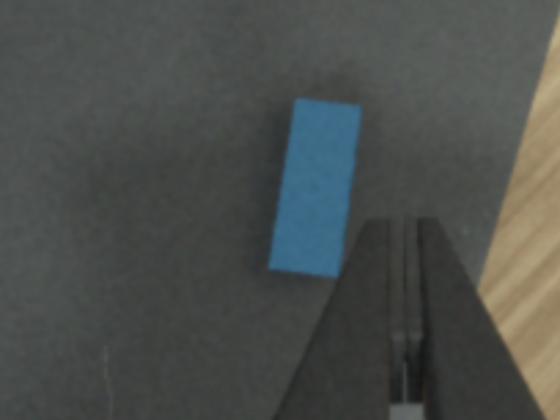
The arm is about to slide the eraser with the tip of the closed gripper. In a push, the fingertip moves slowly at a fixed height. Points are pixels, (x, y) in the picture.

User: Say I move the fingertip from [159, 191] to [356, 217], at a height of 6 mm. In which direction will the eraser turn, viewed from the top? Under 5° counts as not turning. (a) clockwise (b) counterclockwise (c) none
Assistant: b
